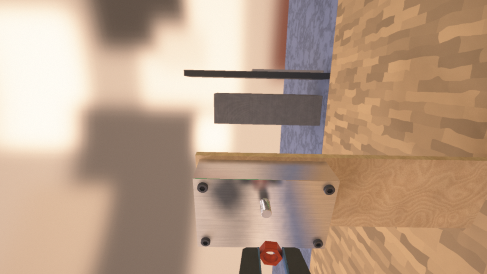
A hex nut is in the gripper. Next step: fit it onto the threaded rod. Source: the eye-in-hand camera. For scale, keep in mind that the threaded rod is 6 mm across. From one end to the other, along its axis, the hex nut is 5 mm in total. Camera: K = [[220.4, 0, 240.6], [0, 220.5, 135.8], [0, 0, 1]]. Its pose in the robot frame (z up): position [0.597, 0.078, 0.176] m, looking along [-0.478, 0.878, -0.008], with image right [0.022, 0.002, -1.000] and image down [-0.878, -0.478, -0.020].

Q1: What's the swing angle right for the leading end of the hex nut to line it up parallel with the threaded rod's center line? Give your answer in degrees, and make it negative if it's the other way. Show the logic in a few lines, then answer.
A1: Leading end at [270, 248]
10 mm back along its center line: [270, 266]
If it were straight, that would be at [273, 267]
The difference has a component of 2.8 px left
At about 2.24 px/mm, that's 2.8 / 2.24 = 1.2 mm
Its rear end leans asin(1.2 / 10) = 7° that way, so its leading end points right
=> -7

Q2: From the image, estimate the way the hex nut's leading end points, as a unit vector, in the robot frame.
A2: [-0.18, 0.97, -0.14]

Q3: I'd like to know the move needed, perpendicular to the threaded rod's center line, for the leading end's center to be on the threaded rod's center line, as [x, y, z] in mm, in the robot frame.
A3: [6.5, 0.7, 0.7]

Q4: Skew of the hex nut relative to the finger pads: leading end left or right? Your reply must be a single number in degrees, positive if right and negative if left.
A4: 8

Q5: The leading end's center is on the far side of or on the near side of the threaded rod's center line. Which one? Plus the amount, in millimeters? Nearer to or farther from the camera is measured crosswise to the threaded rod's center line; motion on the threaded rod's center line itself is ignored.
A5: far side, 6.5 mm

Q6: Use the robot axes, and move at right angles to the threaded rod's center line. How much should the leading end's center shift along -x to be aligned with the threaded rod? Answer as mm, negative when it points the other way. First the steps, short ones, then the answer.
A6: Move right ≈ 0.5 mm, along [0.18, 0.02, -0.98]
Move to the far side ≈ -6.5 mm, along [-0.98, -0.10, -0.18]
x: 0.5 × 0.18 + -6.5 × -0.98 = 6.5 mm
=> -6.5
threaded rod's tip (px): [266, 214]
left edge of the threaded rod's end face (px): [261, 214]
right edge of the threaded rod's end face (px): [271, 213]
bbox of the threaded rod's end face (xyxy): [261, 210, 271, 218]
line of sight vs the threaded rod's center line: 42 deg
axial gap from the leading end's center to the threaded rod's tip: 16.5 mm
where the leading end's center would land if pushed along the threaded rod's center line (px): [267, 223]
